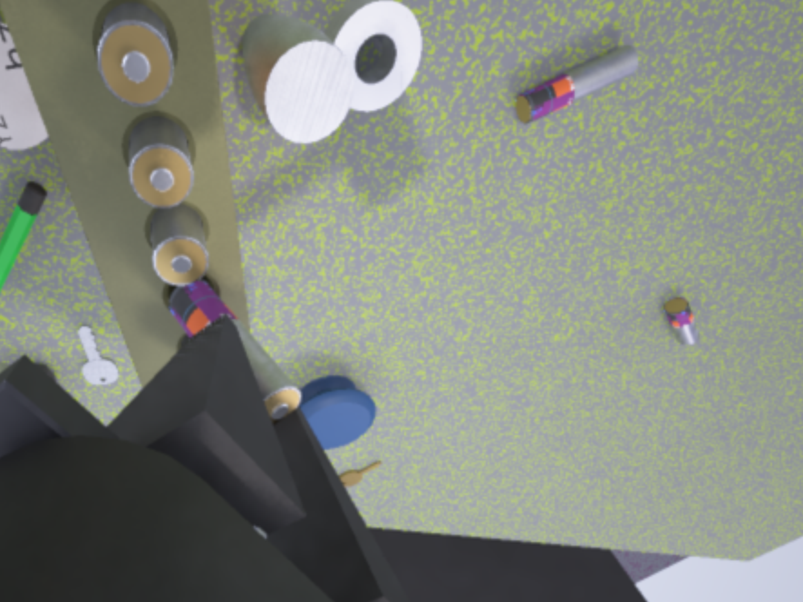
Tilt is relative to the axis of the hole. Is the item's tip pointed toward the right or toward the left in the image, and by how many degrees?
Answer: Toward the left, 21.1°
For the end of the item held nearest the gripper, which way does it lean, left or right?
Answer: right
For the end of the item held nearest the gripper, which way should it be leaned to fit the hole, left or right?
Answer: left
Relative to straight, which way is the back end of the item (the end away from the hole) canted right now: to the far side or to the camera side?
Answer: Far side
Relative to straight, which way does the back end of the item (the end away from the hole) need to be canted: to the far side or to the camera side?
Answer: Camera side
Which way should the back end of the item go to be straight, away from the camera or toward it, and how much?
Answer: Toward the camera, 4.2 degrees.
